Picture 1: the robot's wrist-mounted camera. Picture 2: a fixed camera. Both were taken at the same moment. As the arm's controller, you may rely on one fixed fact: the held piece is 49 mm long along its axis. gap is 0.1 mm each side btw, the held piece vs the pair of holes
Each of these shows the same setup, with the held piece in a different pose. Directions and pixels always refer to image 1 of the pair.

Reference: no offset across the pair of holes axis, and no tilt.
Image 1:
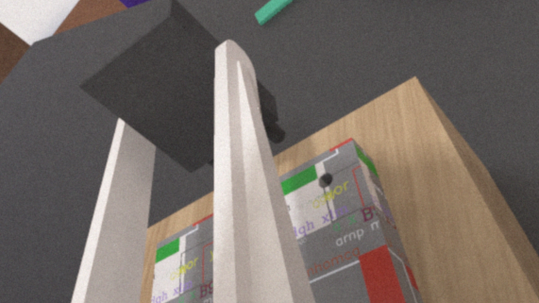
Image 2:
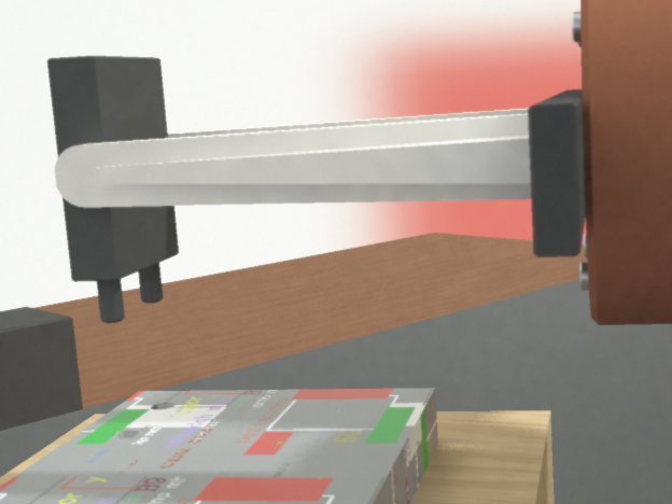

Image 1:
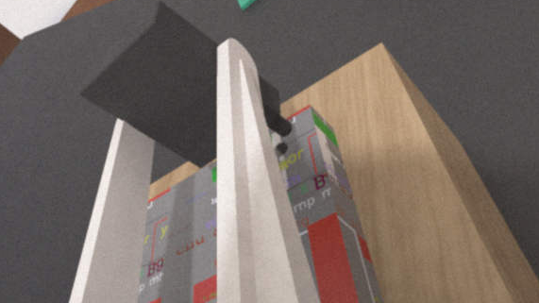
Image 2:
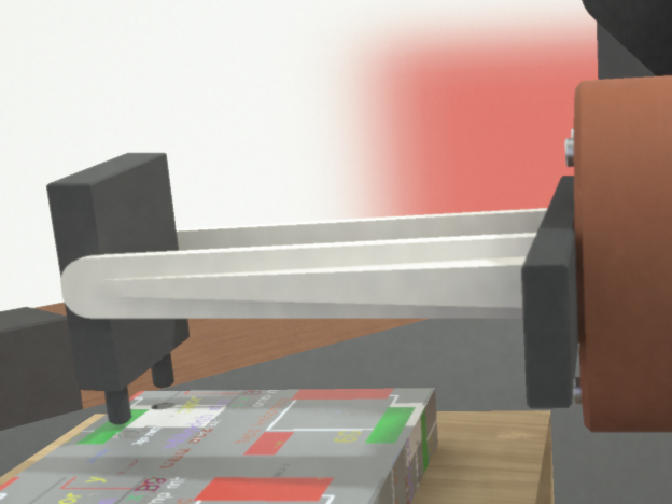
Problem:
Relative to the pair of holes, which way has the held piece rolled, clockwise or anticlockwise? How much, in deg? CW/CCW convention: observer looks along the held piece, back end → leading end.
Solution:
clockwise, 5°

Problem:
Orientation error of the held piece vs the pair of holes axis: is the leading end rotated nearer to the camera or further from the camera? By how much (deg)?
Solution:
nearer, 3°

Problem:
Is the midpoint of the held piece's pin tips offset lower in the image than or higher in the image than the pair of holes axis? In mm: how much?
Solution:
higher, 5.5 mm
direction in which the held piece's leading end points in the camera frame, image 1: [0.74, 0.53, 0.41]
